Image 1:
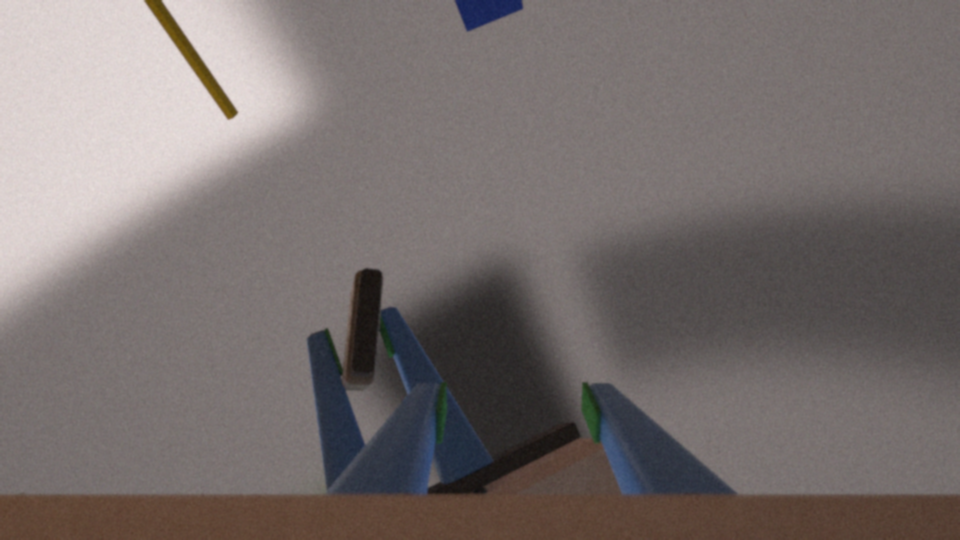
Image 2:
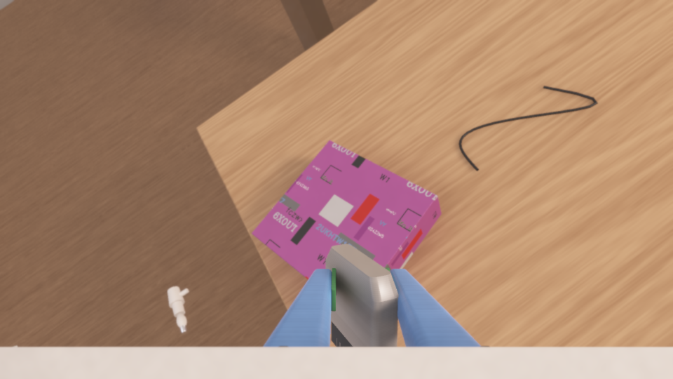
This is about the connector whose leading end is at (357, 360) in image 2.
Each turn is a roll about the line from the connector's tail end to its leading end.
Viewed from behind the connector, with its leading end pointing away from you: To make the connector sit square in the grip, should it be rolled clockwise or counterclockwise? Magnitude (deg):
clockwise, 25 deg
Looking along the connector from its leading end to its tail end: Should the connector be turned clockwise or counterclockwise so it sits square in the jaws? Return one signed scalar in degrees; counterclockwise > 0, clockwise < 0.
25
